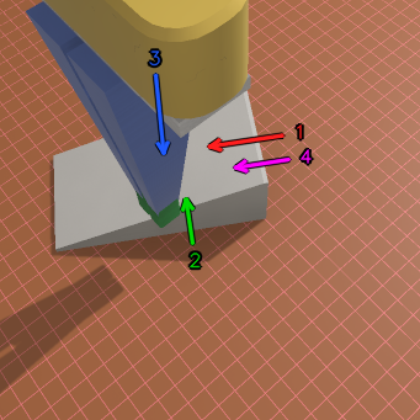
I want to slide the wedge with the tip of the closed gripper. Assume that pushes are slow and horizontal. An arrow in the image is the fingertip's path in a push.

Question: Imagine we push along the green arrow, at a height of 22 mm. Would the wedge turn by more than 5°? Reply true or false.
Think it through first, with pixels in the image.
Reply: The push goes from [192, 243] to [186, 199].
In the image, it goes mostly up.
The center of mass is at [183, 170]. Projected to the push's height, it's at [181, 160].
The push's line passes through the center of mass.
Pushing up, through the center of mass, slides it with almost no turn.
Answer: false
